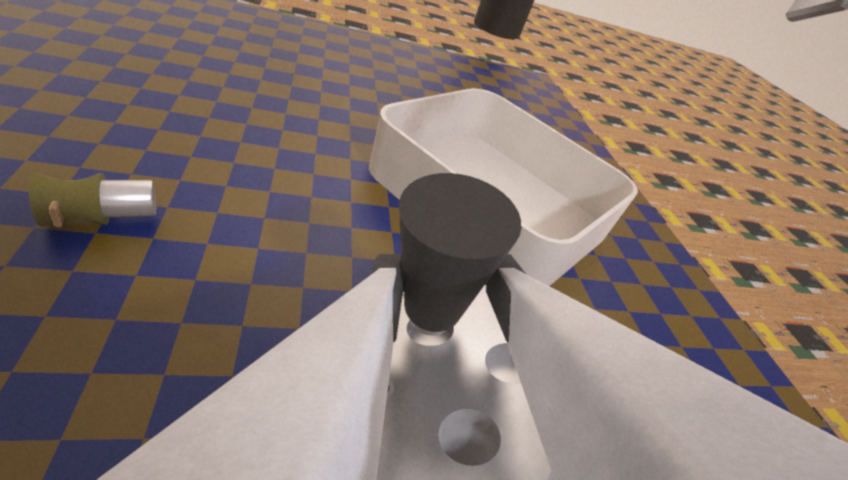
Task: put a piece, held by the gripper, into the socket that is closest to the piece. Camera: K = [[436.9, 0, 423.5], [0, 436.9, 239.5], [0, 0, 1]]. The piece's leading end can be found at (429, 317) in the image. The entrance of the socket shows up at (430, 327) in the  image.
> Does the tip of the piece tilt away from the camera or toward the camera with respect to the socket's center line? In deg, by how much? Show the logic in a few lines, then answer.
If it were straight, the piece would be seen about 47° from end-on
It's seen about 35° from end-on
Its rear end leans 47 - 35 = 12° toward the camera, so its tip points away from the camera
=> Away, 12°

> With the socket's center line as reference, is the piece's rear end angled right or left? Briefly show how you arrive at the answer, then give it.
Tip at (429, 317)
50 mm back along its center line: (459, 217)
If it were straight, that would be at (431, 193)
The difference has a component of 27.3 px right
At about 3.45 px/mm, that's 27.3 / 3.45 = 7.9 mm
Its rear end leans asin(7.9 / 50) = 9° that way, so its tip points left
=> Right

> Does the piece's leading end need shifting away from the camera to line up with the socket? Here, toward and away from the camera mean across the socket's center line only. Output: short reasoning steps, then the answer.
Tip at (429, 317), socket at (430, 327)
Gap along the axis ≈ 3.3 mm
Pushed straight in, it lands at (429, 324)
Its miss has a component of 3.3 px away from the camera
Scale that way ≈ 1.93 px/mm
Offset = 3.3 / 1.93 = 1.7 mm
=> No
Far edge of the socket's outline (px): (430, 311)
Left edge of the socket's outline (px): (406, 327)
